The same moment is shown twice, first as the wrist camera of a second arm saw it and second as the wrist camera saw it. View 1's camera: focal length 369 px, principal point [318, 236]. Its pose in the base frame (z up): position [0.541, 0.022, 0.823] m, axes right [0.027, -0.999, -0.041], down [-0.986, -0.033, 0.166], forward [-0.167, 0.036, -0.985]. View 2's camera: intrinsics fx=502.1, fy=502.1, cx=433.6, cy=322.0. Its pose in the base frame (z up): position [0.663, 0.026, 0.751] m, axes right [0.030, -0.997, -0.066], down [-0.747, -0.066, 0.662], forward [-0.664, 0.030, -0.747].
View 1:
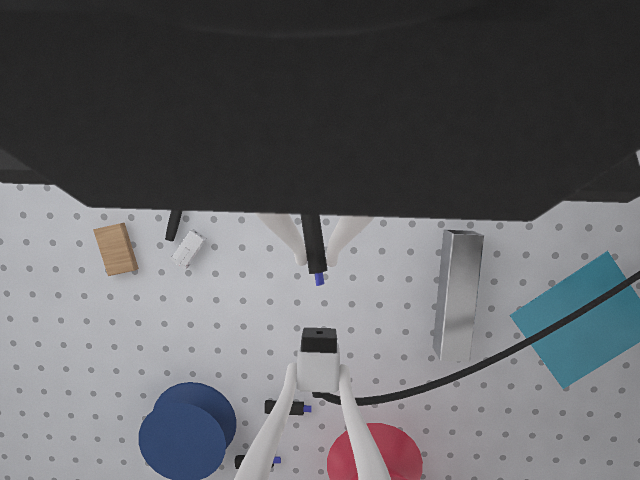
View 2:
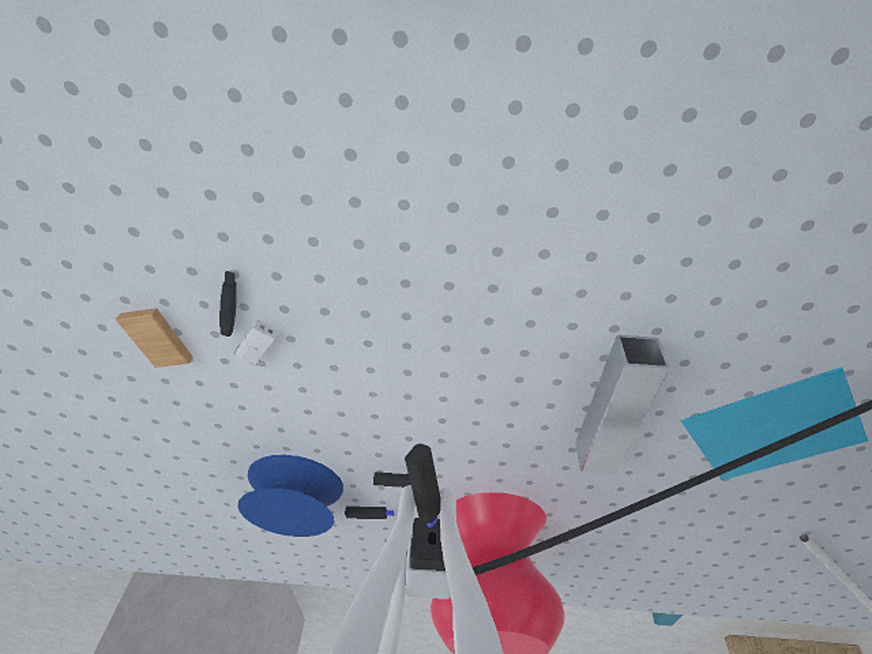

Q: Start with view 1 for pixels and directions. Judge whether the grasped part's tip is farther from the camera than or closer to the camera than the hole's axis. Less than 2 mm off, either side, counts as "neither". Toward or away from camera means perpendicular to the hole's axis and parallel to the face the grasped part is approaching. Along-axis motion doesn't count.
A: closer
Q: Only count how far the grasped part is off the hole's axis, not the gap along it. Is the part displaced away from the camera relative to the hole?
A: No
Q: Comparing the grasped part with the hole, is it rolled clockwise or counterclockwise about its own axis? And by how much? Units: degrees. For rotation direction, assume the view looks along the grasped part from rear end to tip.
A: Can't tell exactly from this view: somewhere between 52° clockwise and 21° clockwise. I'd look again from closer, or from another side.
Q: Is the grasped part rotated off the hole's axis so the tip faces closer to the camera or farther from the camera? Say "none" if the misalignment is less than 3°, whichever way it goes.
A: none
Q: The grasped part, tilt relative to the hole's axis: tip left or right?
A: right
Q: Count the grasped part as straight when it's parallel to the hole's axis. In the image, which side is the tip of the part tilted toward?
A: Right
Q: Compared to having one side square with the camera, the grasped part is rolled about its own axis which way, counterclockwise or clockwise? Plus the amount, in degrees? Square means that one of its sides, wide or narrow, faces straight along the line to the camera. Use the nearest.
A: Can't tell exactly from this view: somewhere between 48° clockwise and 5° clockwise. I'd look again from closer, or from another side.
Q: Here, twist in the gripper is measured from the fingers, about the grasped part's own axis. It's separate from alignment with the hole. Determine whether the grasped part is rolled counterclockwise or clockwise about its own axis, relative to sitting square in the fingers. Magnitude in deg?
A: Can't tell exactly from this view: somewhere between 39° clockwise and 9° clockwise. A closer look or another angle would help.
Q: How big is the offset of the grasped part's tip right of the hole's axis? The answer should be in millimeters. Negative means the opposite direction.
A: -0.4
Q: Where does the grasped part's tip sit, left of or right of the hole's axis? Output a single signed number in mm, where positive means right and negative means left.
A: -0.4
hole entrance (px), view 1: [319, 332]
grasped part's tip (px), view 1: [320, 284]
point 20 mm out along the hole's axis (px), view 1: [320, 289]
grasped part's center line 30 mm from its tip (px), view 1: [310, 218]
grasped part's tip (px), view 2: [432, 521]
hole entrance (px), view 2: [432, 538]
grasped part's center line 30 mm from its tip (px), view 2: [419, 463]
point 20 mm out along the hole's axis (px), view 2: [434, 504]
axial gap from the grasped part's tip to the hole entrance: 23.6 mm
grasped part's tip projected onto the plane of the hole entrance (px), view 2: [430, 561]
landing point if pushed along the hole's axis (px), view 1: [318, 338]
